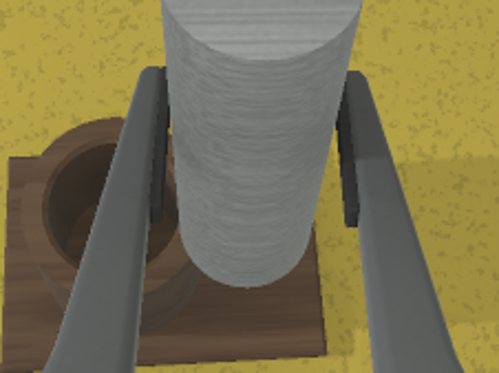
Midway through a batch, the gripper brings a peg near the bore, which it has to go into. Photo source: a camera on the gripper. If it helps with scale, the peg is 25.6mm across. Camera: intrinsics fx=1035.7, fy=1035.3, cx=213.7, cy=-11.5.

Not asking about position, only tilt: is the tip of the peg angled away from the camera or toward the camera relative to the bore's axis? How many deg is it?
Toward, 5 degrees
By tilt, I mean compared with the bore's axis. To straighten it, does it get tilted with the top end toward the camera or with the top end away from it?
Top toward
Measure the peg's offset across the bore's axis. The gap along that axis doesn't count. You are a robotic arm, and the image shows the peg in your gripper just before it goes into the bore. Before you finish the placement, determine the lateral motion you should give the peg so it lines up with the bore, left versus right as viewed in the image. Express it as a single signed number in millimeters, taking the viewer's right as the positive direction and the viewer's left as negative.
-26.0 mm
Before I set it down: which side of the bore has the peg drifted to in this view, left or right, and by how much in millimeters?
Right, 26.0 millimeters
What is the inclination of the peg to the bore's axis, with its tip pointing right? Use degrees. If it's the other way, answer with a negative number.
2
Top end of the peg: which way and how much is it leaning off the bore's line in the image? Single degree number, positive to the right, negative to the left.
-2°
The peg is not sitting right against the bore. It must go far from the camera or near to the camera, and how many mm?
Far from the camera, by 6.2 mm.
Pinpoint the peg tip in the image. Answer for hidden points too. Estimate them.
[245, 222]
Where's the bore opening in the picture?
[114, 204]
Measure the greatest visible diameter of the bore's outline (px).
135 px
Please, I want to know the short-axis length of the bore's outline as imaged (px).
128 px
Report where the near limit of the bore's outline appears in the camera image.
[112, 271]
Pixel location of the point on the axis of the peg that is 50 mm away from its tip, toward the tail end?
[252, 109]
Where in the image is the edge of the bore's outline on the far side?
[115, 141]
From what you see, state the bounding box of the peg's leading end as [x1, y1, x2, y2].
[180, 161, 310, 287]
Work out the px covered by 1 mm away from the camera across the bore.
4.8
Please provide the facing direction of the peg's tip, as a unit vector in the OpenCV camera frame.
[0.00, 0.54, 0.84]
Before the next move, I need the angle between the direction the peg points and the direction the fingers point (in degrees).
71 degrees
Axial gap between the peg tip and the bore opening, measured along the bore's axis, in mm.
8.3 mm
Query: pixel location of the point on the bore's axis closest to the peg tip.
[111, 192]
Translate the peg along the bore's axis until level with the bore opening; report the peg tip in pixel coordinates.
[242, 233]
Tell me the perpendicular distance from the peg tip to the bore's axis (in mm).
26.8 mm
